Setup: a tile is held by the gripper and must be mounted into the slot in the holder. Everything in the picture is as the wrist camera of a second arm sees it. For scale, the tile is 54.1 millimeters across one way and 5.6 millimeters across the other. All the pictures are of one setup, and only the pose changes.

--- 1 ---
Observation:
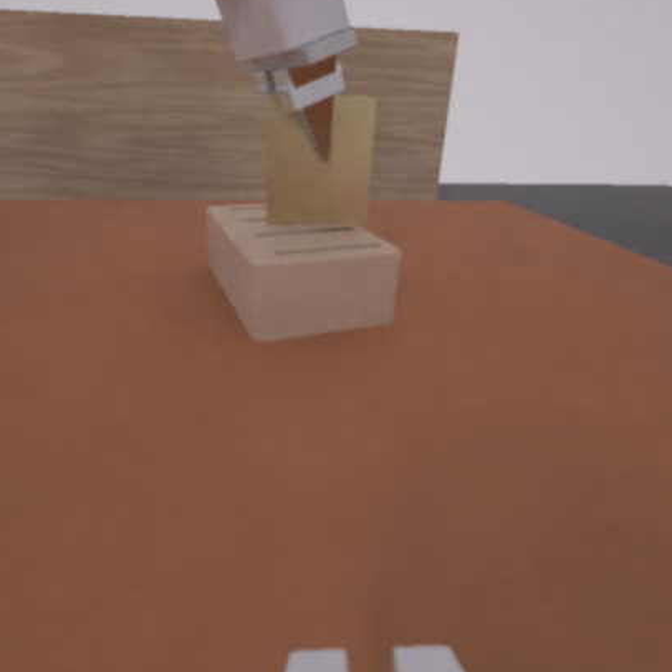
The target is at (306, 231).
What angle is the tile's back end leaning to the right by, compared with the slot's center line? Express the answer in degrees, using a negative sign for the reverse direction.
0
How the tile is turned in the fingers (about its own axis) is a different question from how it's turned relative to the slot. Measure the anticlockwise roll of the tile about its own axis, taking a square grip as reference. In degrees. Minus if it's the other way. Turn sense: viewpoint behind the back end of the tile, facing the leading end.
-15
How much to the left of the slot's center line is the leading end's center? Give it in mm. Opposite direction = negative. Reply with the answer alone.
-5.3
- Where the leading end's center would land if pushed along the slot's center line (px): (316, 230)
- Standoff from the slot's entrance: 3.8 mm

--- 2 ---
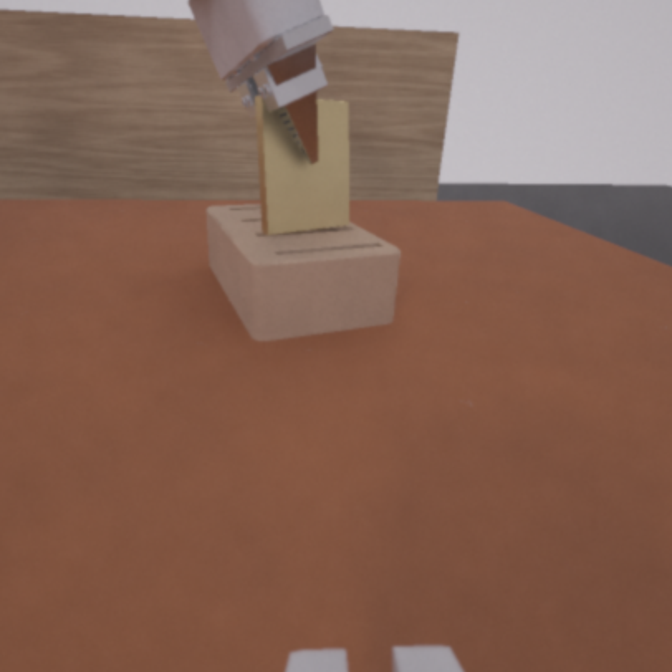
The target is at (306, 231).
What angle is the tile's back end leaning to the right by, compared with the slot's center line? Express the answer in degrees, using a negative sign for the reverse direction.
-3
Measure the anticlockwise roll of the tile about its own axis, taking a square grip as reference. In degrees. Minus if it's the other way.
18
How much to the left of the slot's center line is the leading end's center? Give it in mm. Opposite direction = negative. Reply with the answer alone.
-0.8
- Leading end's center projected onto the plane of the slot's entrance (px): (307, 233)
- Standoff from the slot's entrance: 2.3 mm

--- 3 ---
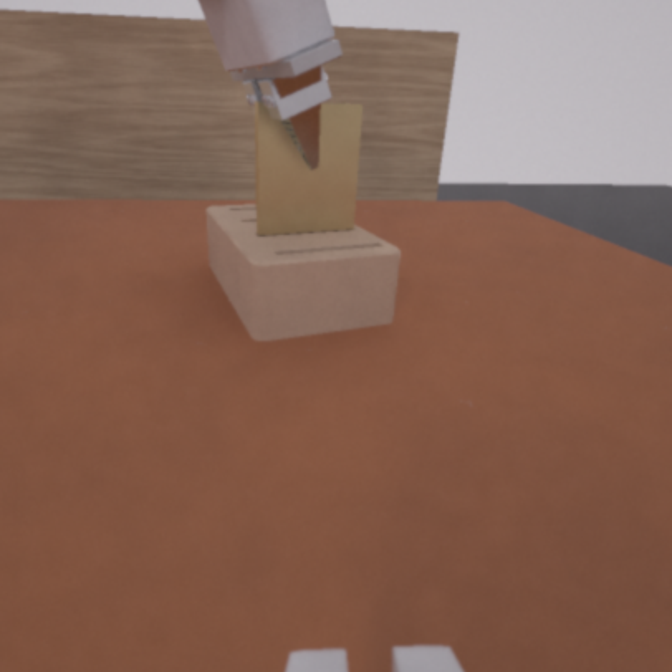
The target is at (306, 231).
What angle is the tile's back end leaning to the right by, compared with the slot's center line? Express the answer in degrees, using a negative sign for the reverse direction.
0
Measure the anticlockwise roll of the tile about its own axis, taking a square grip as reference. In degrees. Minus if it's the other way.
0
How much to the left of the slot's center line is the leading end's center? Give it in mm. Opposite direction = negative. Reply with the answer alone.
0.0
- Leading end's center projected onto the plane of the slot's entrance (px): (306, 231)
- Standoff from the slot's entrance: 0.2 mm

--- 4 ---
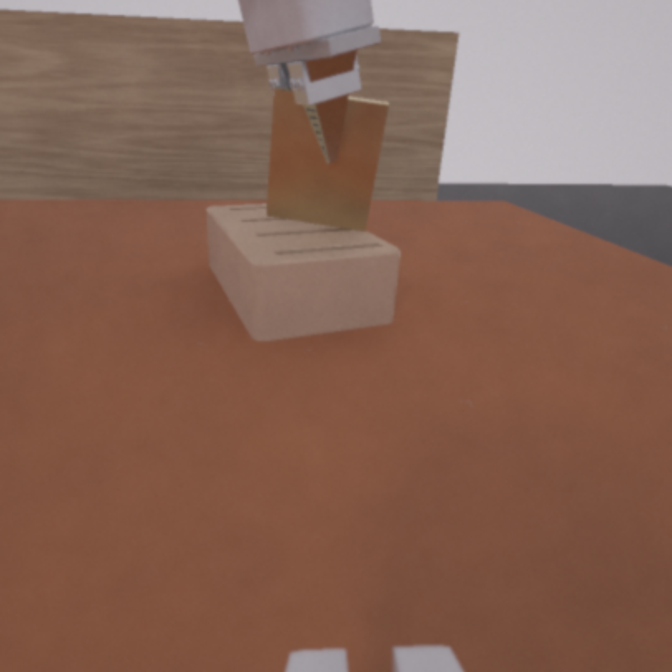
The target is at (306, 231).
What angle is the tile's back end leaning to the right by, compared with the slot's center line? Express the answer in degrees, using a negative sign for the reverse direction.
4
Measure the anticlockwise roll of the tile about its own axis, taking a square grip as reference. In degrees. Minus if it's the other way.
-29
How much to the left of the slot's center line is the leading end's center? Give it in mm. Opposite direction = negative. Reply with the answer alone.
-5.1
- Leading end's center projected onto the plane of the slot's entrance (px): (315, 230)
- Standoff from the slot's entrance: 4.7 mm

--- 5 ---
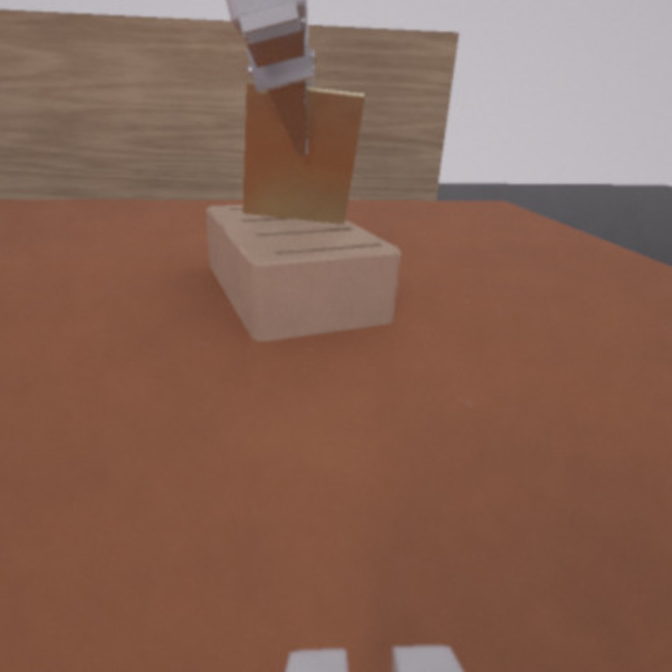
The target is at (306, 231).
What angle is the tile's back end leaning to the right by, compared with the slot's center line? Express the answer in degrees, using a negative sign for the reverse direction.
4
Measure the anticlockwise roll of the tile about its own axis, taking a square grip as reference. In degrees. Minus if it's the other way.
0
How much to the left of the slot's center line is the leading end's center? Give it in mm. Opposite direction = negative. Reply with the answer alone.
6.8
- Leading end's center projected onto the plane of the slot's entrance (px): (293, 231)
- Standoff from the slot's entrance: 7.7 mm

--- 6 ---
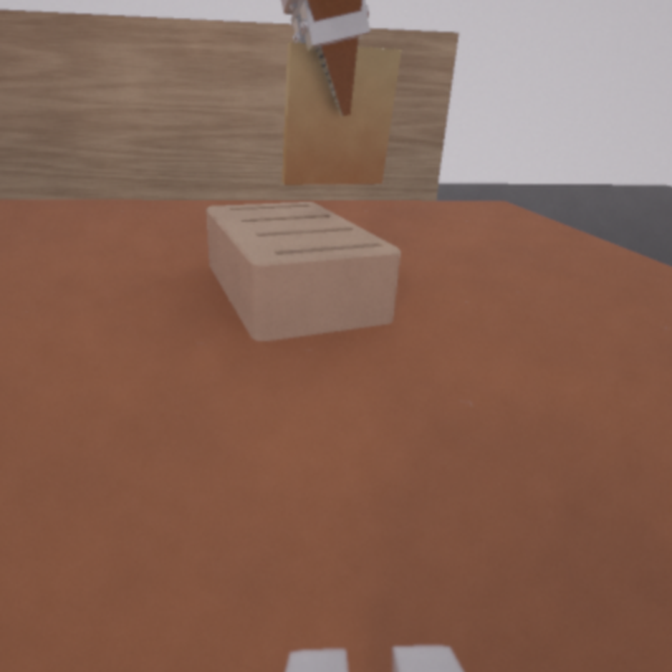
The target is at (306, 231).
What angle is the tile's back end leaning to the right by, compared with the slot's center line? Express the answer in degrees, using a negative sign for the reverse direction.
2
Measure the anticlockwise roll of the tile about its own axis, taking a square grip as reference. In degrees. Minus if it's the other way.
10
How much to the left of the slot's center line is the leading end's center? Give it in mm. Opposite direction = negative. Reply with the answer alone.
-13.2
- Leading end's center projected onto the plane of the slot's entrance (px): (330, 230)
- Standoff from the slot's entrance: 25.2 mm

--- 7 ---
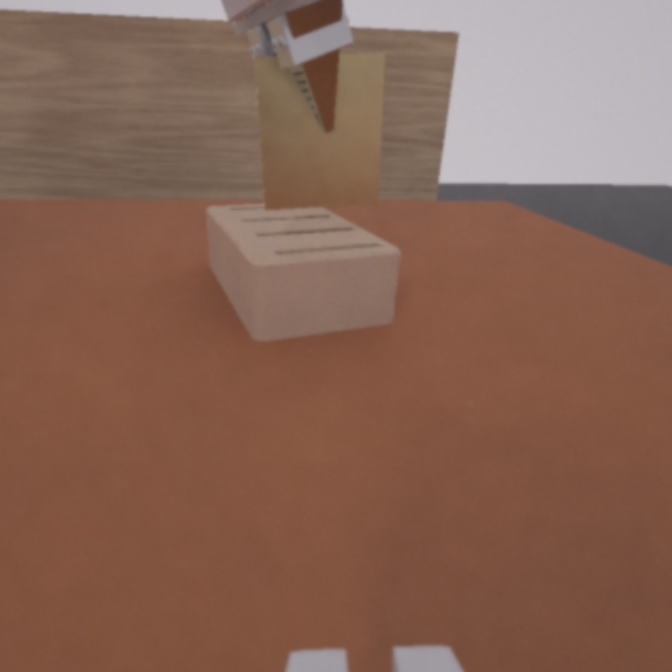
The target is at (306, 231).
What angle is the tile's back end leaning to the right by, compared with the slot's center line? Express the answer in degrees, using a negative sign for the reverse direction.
-3
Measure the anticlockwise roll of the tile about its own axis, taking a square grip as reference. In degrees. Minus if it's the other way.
-14
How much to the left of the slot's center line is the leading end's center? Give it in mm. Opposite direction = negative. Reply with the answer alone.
-7.2
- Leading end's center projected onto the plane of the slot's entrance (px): (319, 244)
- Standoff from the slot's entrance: 19.2 mm

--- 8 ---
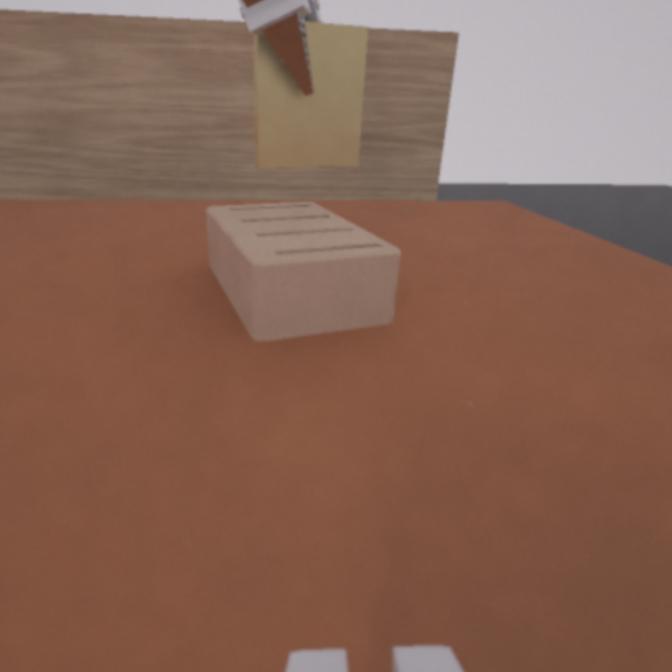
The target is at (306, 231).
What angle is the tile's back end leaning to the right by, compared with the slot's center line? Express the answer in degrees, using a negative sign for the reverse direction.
0
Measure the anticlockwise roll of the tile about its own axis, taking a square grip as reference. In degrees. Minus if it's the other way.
30
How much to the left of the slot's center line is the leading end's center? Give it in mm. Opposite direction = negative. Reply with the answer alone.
0.0
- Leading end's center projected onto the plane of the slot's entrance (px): (306, 231)
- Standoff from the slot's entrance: 33.9 mm
